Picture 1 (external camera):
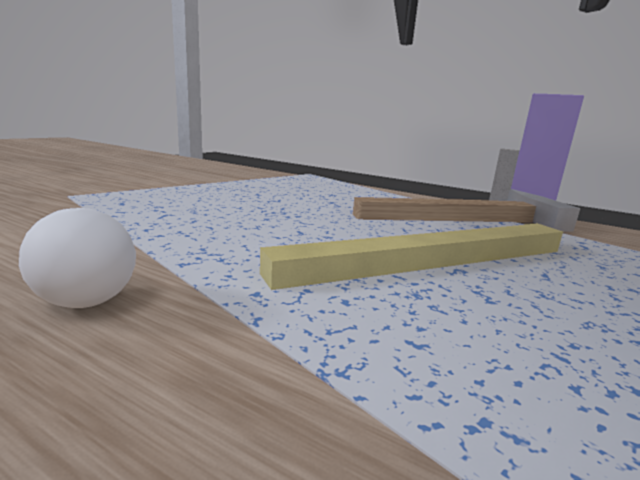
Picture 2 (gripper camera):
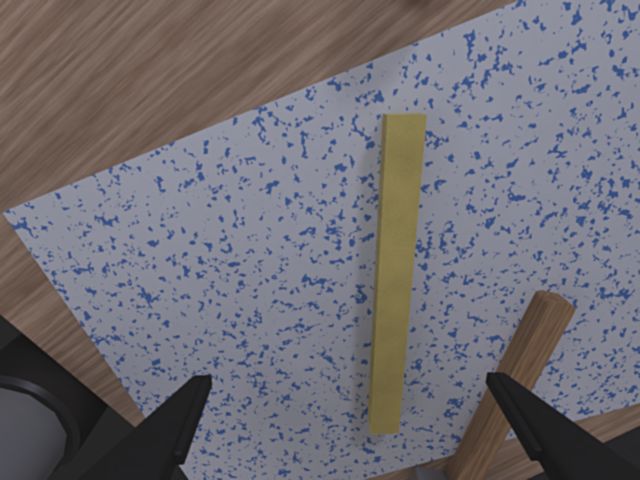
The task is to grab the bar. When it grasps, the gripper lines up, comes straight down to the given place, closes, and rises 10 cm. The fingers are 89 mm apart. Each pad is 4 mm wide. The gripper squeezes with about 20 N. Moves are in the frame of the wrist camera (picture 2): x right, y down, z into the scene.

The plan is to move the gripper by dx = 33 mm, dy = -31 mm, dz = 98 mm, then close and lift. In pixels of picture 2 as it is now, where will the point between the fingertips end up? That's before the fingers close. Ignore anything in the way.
(394, 263)

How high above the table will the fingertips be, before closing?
17 mm

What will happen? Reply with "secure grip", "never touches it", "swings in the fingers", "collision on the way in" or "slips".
never touches it

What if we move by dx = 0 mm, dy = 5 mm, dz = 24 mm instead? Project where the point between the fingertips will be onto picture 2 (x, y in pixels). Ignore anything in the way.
(344, 368)
